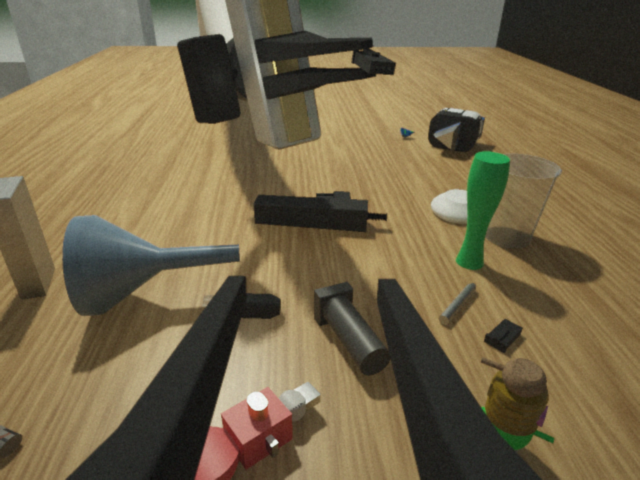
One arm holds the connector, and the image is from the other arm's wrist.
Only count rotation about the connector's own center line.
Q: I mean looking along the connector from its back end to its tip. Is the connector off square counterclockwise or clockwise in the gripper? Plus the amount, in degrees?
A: 15° counterclockwise
